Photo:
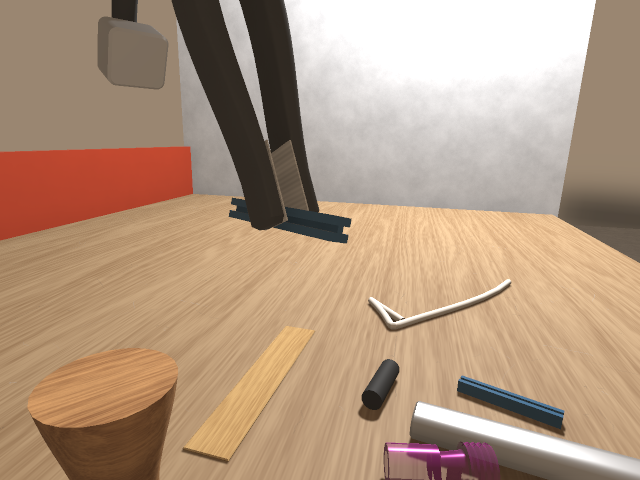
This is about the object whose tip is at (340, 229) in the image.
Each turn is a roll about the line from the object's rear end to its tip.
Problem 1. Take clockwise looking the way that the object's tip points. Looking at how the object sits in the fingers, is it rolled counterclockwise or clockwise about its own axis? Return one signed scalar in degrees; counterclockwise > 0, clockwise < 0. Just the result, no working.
+14
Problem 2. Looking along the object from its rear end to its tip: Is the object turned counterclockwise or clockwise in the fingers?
counterclockwise
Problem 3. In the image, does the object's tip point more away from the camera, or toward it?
toward
